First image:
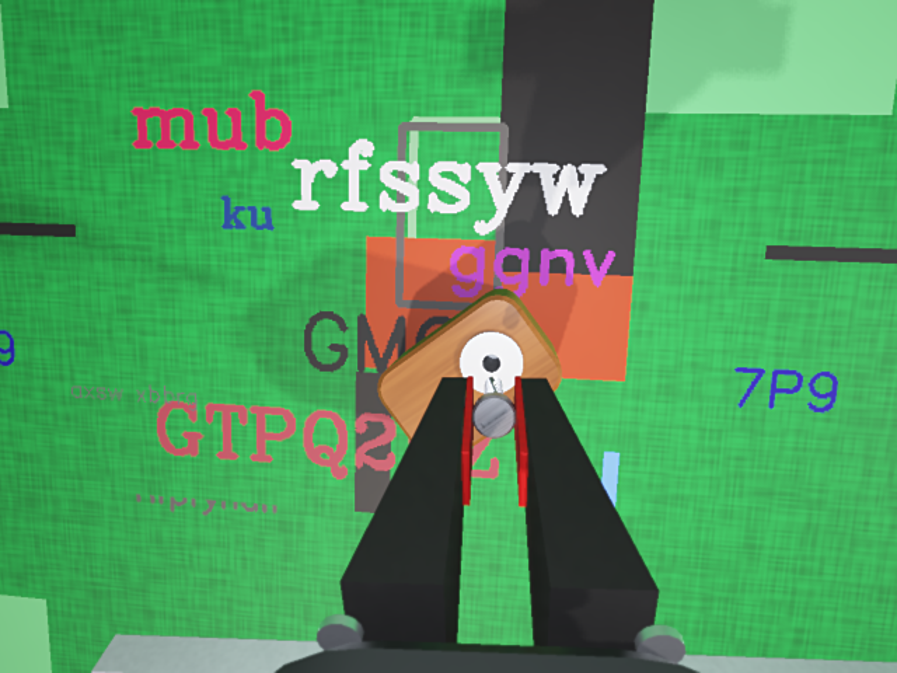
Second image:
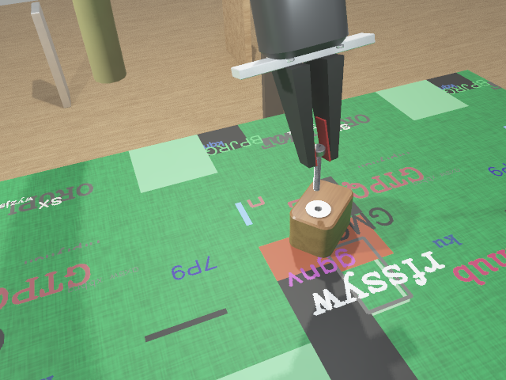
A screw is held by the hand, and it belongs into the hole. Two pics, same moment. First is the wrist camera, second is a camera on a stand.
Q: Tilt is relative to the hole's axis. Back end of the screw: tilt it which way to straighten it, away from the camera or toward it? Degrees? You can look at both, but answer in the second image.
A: Away from the camera, 3°
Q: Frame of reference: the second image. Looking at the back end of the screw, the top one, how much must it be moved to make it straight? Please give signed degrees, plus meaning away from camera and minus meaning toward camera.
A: +3°
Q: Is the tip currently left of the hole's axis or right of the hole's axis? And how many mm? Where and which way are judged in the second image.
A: left, 2 mm
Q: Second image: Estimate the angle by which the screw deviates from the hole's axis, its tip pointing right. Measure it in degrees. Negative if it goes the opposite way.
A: +1
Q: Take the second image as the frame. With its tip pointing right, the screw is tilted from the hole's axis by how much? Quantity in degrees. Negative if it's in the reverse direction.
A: +1
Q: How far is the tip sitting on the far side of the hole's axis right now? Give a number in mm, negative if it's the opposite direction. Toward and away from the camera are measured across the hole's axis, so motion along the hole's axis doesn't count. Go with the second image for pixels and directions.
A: +1
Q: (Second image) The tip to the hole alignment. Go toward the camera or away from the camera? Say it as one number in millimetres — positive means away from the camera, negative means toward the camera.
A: -1
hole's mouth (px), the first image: (491, 363)
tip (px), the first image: (493, 384)
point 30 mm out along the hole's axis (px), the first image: (486, 385)
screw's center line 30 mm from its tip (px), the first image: (493, 408)
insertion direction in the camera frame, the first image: [0.11, -0.15, 0.98]
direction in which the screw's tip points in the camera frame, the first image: [0.07, -0.10, 0.99]
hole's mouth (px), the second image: (318, 208)
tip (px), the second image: (316, 189)
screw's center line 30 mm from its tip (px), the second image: (318, 157)
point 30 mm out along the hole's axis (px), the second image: (320, 178)
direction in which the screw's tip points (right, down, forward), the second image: [0.07, 0.74, 0.67]
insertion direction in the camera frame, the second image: [0.05, 0.78, 0.62]
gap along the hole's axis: 18 mm
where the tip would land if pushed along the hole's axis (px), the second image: (315, 207)
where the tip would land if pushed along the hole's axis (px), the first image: (495, 370)
